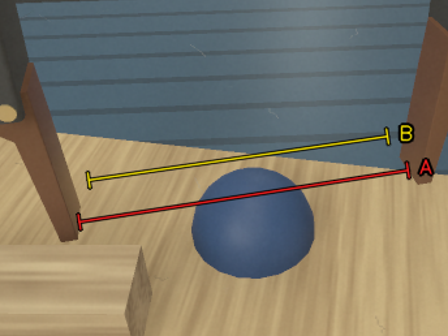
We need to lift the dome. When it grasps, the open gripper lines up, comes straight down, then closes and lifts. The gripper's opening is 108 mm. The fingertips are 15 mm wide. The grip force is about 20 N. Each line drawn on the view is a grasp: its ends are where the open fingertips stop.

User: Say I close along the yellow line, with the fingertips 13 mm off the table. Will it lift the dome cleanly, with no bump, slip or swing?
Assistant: No.
